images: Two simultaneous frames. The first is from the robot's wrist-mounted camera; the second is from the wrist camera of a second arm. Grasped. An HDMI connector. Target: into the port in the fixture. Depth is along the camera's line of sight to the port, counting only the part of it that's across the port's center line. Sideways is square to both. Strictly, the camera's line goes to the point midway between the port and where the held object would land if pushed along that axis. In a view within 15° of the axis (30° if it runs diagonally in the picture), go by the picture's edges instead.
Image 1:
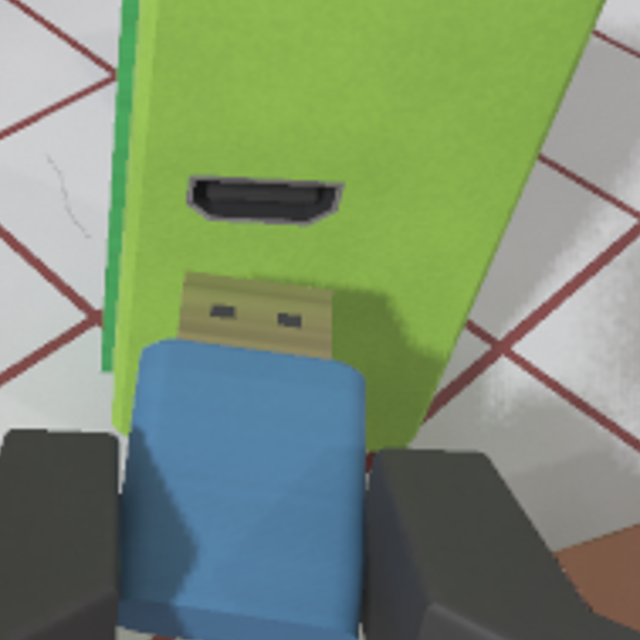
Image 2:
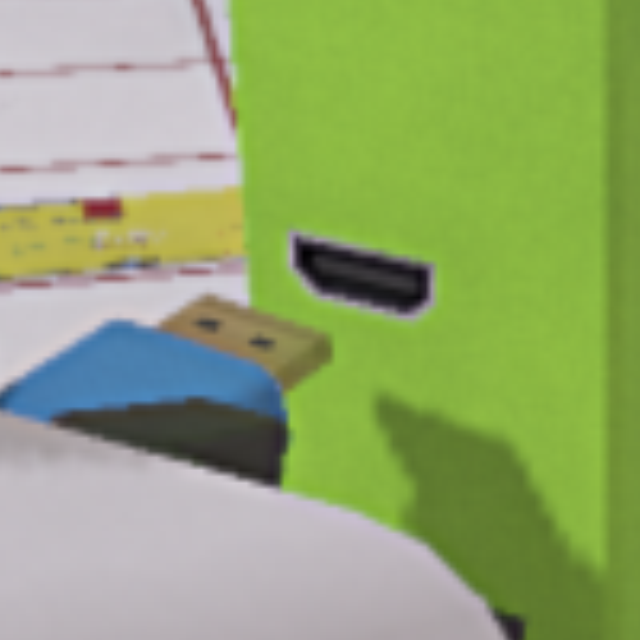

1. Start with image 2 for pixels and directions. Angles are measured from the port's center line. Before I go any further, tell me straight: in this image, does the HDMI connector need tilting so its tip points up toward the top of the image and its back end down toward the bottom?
No

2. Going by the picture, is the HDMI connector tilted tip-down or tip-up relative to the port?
tip-up

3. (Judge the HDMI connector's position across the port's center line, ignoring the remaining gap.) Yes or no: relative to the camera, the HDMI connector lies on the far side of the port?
Yes

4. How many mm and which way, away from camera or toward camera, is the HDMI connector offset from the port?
1.9 mm away from the camera.

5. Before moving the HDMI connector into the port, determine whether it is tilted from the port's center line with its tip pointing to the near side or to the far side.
Near side

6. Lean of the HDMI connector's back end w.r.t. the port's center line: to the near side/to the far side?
Far side
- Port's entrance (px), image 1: [262, 201]
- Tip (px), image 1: [255, 291]
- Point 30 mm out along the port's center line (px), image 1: [288, 447]
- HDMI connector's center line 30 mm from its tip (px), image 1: [233, 598]
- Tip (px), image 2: [273, 332]
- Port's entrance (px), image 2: [361, 277]
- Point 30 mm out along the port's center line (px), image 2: [145, 404]
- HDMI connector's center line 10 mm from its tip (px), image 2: [192, 387]
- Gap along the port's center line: 11.4 mm
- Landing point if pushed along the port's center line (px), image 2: [349, 288]
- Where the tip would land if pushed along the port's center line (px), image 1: [248, 209]

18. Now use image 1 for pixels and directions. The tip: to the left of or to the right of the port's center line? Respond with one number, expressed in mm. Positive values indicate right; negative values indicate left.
-1.6

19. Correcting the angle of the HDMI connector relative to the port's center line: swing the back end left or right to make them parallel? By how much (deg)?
Right, 7.5°

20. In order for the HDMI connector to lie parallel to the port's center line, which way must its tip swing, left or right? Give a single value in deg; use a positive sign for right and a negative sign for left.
-7.5
